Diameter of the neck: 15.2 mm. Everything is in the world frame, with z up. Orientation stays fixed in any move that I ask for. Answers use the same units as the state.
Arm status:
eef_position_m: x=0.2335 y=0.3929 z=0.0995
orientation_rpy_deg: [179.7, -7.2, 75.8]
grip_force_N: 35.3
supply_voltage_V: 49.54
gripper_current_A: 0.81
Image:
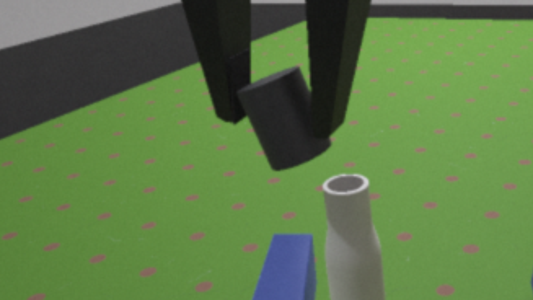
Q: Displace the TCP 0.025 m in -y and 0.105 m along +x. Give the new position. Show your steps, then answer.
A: Now at x=0.2335 y=0.3929 z=0.0995
Move by x=0.1050 y=-0.0250 z=0.0000
x: 0.2335 + 0.1050 = 0.3385
y: 0.3929 - 0.0250 = 0.3679
z: 0.0995 + 0.0000 = 0.0995
=> x=0.3385 y=0.3679 z=0.0995
